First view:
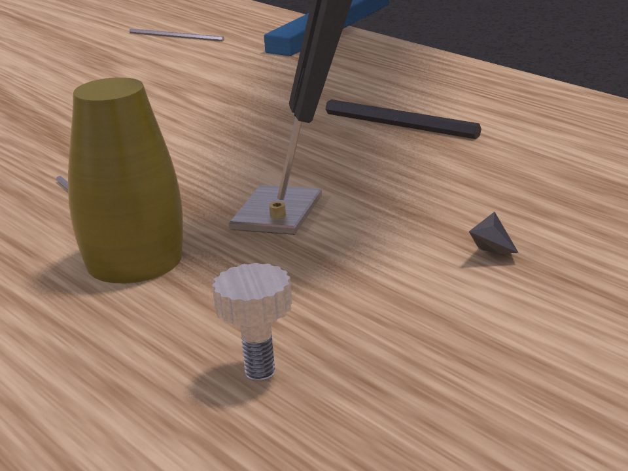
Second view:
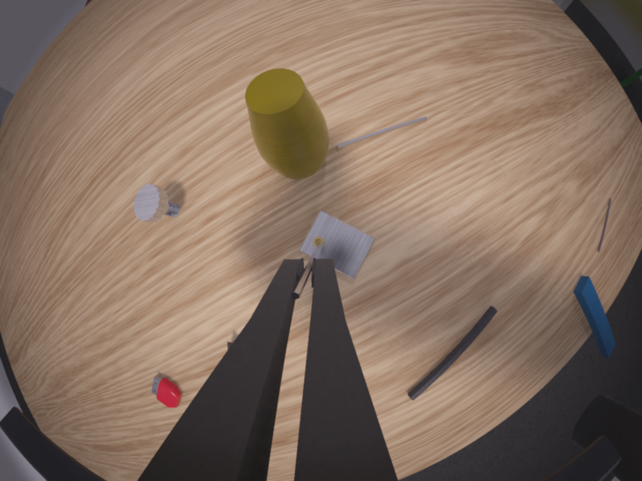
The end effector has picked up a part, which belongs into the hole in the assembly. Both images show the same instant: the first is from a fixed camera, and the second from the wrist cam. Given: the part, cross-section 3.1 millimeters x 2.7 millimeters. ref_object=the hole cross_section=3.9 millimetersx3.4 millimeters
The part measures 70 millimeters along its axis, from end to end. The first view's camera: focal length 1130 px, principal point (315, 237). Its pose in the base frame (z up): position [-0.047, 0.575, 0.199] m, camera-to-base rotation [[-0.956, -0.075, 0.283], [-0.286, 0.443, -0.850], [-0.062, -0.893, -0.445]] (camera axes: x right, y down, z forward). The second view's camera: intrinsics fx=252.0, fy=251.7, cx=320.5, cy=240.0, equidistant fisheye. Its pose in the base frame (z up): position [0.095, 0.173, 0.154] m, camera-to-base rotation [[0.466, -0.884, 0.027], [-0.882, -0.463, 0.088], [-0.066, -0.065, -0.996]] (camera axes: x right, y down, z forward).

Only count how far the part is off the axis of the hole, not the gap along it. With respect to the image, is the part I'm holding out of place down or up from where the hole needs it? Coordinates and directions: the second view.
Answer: down
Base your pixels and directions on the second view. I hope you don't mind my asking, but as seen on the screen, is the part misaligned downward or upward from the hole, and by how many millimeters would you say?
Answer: Downward, 1.8 mm
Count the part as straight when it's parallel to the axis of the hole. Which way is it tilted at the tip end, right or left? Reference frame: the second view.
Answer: right
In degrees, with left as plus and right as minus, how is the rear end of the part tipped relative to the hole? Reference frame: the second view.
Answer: +3°
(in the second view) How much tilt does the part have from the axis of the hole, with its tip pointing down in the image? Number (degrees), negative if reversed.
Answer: -16
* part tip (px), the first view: (280, 198)
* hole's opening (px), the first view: (277, 204)
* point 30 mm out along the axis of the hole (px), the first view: (271, 135)
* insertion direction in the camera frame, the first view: [0.06, 0.89, 0.45]
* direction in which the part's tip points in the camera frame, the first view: [-0.21, 0.88, 0.43]
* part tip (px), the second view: (320, 245)
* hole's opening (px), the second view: (318, 242)
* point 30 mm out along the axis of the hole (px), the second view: (313, 238)
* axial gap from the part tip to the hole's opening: 1.9 mm
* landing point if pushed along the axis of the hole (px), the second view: (320, 245)
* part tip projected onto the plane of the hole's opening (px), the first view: (281, 203)
